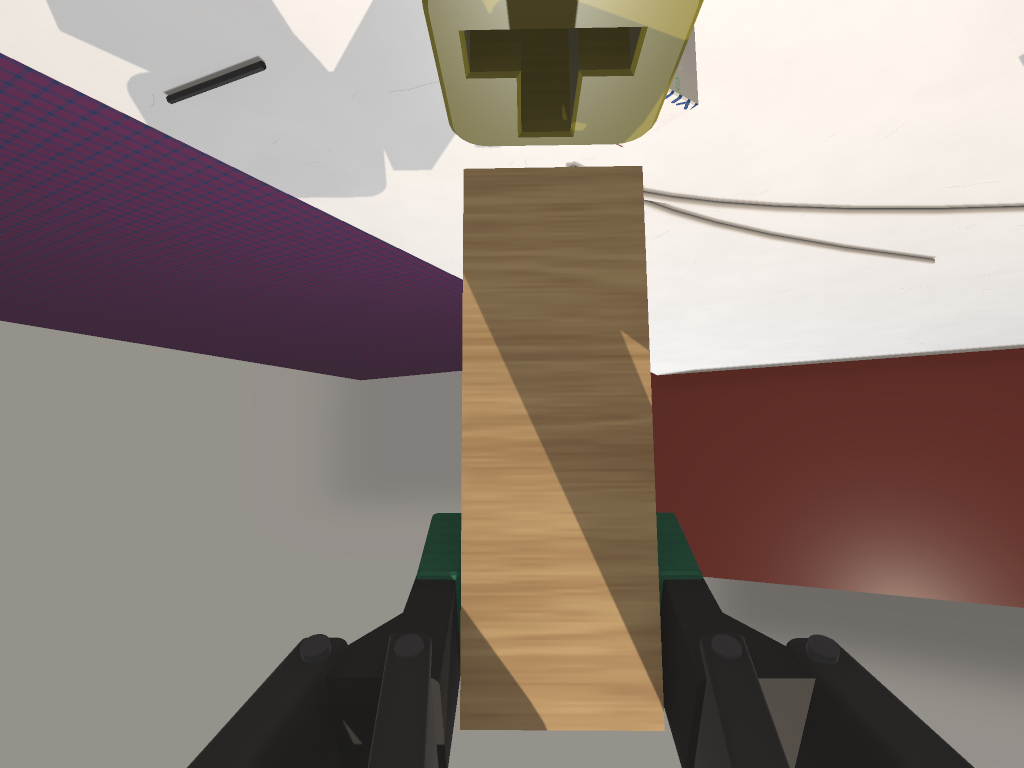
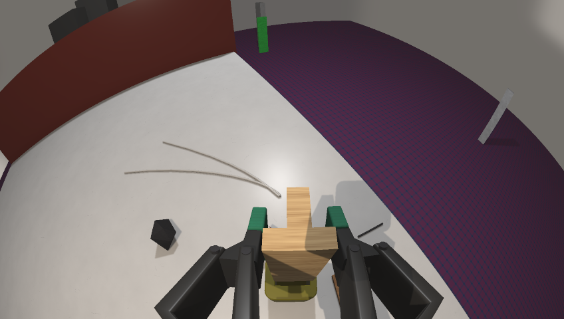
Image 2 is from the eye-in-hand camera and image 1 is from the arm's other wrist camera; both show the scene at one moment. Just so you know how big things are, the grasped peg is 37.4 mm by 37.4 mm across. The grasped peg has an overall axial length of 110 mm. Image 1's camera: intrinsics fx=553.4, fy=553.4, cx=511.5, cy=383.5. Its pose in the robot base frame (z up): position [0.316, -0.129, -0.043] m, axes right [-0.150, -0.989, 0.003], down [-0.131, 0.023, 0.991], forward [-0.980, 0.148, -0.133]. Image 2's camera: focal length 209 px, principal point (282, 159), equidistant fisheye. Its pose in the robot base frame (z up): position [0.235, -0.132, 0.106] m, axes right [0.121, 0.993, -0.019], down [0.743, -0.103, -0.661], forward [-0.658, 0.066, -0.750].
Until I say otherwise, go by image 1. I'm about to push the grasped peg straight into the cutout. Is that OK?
Yes. It's lined up and straight, so push it straight in.
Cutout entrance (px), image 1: (548, 90)
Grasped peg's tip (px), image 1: (548, 207)
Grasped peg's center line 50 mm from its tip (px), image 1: (551, 413)
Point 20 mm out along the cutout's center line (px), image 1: (549, 165)
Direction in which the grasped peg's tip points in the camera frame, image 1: [-0.01, -0.99, 0.13]
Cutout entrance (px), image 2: (292, 269)
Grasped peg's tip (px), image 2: (293, 263)
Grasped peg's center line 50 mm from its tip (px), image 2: (295, 249)
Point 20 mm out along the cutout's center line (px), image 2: (292, 265)
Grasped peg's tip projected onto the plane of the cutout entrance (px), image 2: (292, 269)
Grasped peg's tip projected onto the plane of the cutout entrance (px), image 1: (547, 90)
